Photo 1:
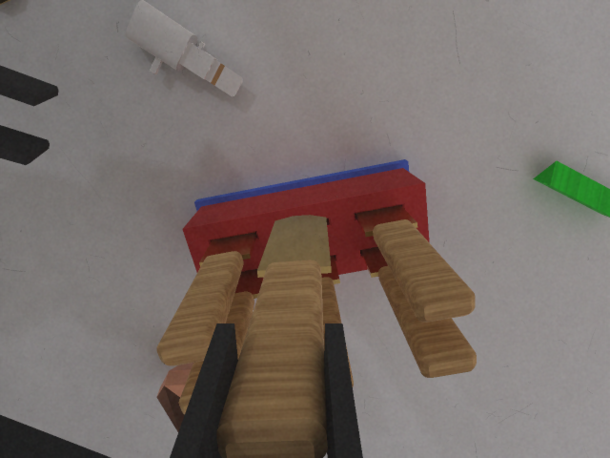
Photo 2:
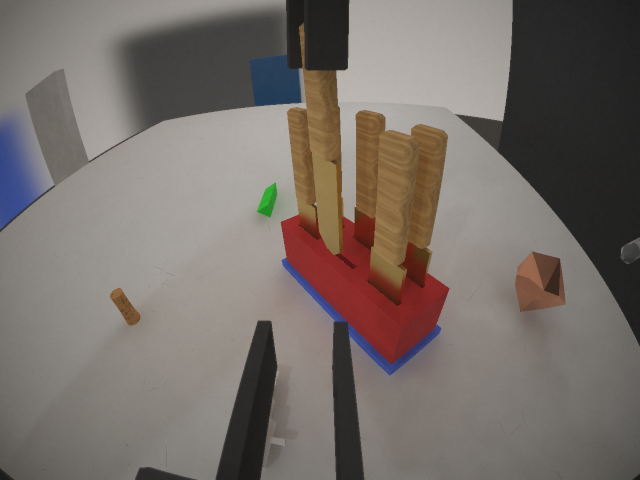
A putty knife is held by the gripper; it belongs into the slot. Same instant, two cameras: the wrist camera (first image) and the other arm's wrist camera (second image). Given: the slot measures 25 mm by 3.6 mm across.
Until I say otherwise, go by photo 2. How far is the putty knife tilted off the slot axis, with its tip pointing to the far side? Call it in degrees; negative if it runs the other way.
4
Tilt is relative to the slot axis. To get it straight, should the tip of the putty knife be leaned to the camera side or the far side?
Lean it 4° to the camera side.
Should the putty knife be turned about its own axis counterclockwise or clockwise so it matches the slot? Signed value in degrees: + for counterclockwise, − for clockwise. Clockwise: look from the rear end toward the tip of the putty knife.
6
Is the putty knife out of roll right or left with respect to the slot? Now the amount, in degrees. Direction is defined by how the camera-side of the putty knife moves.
Left, 6°
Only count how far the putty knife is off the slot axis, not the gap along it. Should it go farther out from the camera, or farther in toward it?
Farther out from the camera, 6.0 mm.
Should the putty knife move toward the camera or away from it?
away
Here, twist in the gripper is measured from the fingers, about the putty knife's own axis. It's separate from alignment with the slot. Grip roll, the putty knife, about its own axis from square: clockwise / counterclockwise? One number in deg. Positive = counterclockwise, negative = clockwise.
5
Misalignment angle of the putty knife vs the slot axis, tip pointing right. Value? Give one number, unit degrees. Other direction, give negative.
1
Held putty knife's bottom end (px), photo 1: (301, 216)
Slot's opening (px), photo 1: (305, 226)
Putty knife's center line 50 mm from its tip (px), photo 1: (296, 257)
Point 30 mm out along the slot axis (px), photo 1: (307, 250)
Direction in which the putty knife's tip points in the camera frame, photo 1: [0.03, -0.32, 0.95]
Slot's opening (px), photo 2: (342, 256)
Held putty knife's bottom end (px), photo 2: (331, 250)
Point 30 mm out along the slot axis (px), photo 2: (341, 217)
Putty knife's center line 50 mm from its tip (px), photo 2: (326, 177)
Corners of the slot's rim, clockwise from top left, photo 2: (328, 248), (332, 246), (357, 265), (352, 268)
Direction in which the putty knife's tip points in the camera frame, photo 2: [0.06, 0.74, 0.66]
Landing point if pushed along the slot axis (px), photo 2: (331, 263)
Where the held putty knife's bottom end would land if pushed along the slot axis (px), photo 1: (301, 210)
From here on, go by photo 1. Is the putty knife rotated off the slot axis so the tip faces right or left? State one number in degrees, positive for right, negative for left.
3
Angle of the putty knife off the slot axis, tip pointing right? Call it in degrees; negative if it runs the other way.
3
